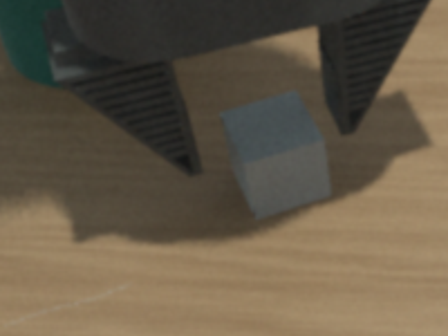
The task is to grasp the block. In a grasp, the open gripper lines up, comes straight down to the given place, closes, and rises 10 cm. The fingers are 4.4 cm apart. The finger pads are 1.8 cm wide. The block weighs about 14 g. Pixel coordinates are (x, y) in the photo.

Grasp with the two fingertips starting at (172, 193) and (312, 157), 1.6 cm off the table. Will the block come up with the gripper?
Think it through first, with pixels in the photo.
Way in: a finger hits the block at (304, 120).
Answer: No.
